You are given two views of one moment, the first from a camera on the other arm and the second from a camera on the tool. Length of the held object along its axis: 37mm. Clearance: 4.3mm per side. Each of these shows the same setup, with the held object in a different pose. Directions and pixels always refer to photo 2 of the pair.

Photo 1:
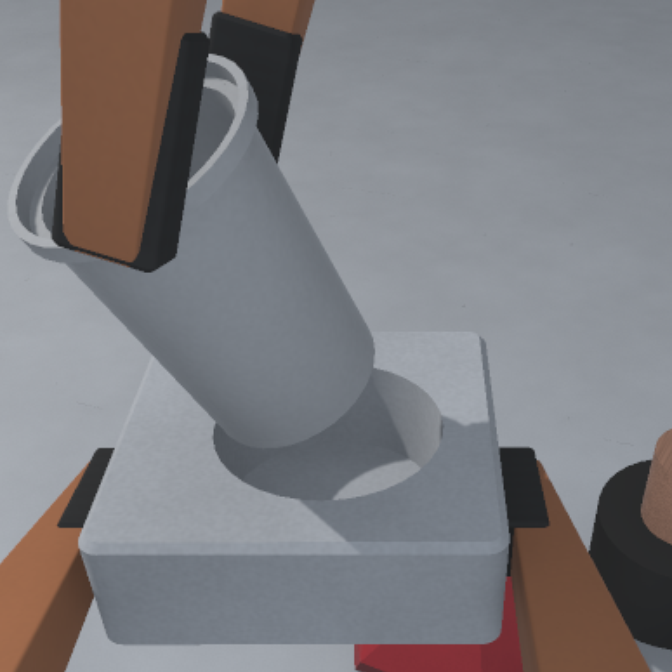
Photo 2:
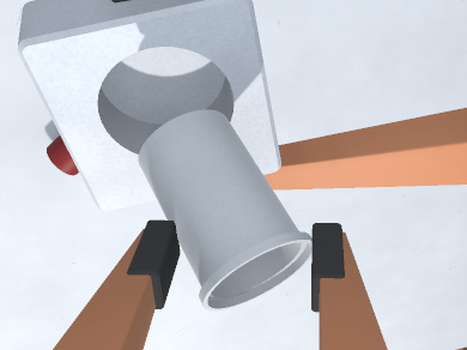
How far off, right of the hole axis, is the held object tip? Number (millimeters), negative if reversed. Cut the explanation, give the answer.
2.6

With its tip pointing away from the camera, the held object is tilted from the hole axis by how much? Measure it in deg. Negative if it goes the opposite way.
-19

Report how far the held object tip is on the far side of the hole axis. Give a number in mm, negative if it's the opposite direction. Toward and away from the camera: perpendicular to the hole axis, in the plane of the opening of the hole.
3.6

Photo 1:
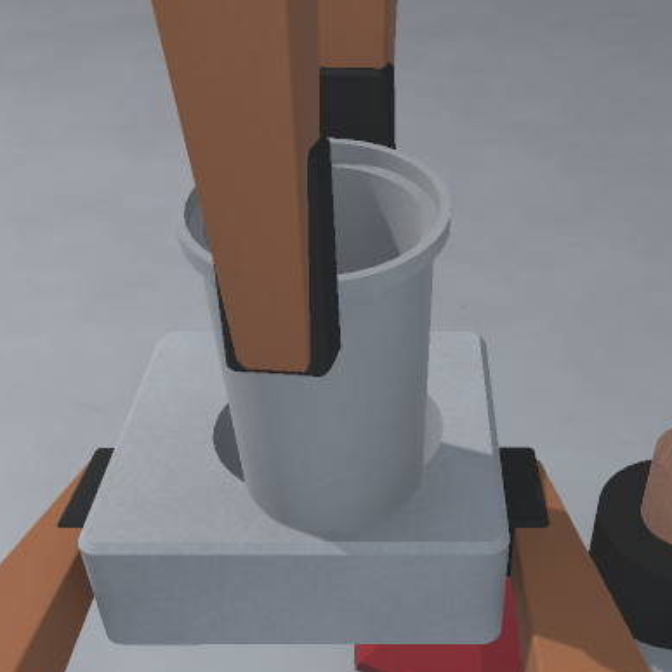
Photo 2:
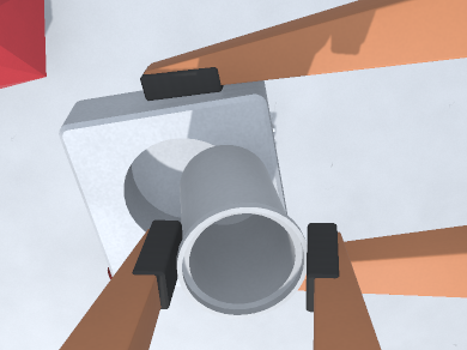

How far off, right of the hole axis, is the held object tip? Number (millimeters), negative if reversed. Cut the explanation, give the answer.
9.5

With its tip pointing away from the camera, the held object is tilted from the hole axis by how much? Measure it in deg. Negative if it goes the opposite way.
2

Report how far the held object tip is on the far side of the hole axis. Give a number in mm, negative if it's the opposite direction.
-4.4

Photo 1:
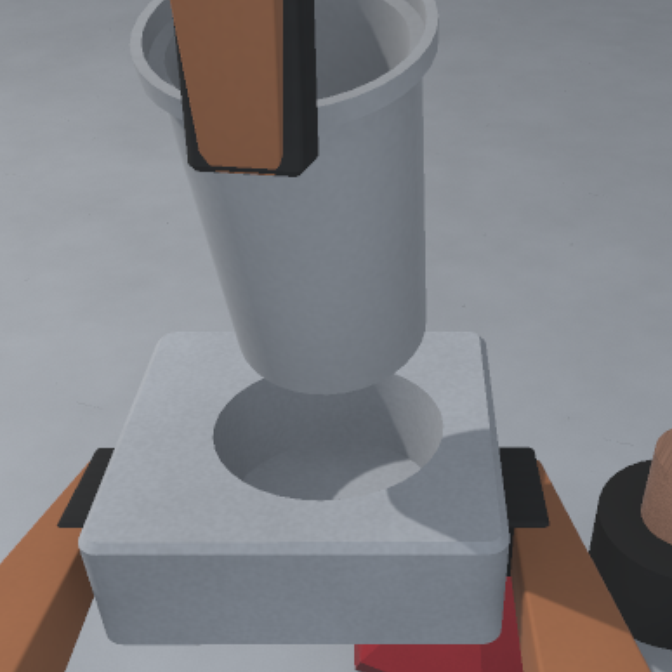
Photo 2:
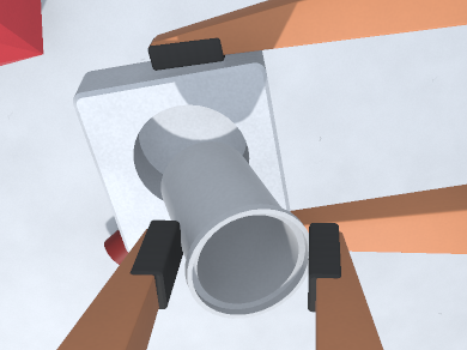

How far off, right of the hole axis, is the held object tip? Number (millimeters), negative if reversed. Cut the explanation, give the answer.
4.0

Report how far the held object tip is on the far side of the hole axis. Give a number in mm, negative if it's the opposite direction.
-2.9
